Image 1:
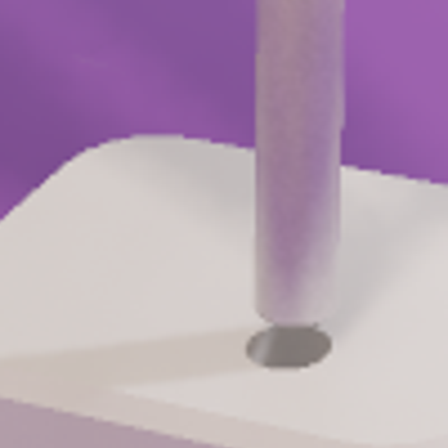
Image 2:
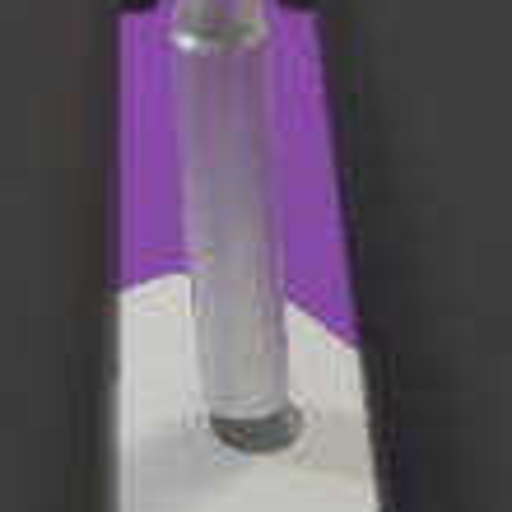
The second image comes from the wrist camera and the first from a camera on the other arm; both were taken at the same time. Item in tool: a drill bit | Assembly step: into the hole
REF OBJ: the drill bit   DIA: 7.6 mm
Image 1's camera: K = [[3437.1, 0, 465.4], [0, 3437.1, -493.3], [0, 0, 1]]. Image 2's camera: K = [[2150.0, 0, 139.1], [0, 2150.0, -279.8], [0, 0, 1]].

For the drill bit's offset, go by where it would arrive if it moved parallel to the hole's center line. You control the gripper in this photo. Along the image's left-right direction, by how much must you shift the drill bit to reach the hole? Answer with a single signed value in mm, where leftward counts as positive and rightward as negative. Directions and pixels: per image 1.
+0.8 mm
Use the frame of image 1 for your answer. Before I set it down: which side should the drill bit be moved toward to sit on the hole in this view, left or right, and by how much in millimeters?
Left, 0.8 millimeters
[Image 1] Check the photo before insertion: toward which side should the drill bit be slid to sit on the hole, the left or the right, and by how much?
The left, 0.8 mm
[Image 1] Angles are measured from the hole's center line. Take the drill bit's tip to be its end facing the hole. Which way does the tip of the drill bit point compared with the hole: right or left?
Left
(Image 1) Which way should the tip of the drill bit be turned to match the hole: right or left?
Right
